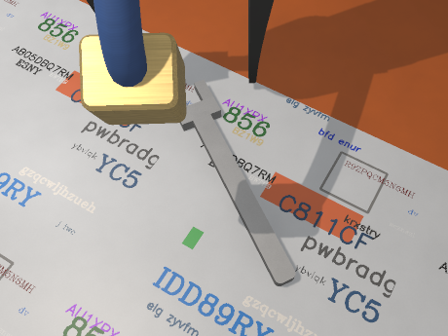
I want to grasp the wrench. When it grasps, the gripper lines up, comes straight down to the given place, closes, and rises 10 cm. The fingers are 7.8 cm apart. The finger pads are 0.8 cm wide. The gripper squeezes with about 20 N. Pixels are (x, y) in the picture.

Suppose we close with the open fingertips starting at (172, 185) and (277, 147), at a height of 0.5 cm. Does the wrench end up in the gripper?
Yes.
